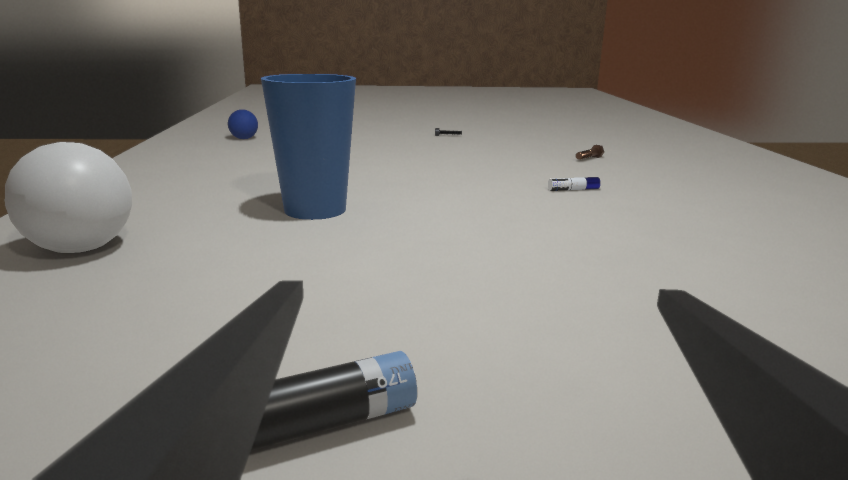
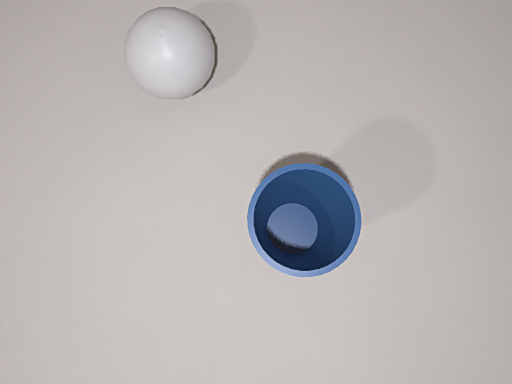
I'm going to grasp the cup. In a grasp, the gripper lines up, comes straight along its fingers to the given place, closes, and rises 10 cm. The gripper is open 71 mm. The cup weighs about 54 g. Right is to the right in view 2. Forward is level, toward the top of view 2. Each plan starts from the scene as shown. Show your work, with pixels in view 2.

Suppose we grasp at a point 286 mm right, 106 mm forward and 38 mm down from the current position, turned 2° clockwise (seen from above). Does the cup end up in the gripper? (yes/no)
Open fingertips: [250, 276] and [252, 169]
Their height above the table: 48 mm
Way in: clear.
Between the pads: nothing. They close 3 mm short of it.
Answer: no

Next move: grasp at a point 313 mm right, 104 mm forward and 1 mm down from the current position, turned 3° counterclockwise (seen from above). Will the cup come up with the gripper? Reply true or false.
Open fingertips: [291, 160] and [301, 281]
Their height above the table: 85 mm
Way in: clear.
The fingers overlap it by 28 mm from their tips.
Width at the pads: 61 mm
Once gripped, the pads press on it about 10° from head-on.
Weight: about 54 g
Center of mass: [297, 224]
The pads can hold that.
Answer: true

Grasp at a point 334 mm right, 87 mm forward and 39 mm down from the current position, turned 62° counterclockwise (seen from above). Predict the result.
Open fingertips: [274, 227] and [371, 275]
Their height above the table: 47 mm
Way in: a finger hits the cup at [263, 247].
Answer: A finger hits the cup on the way in.
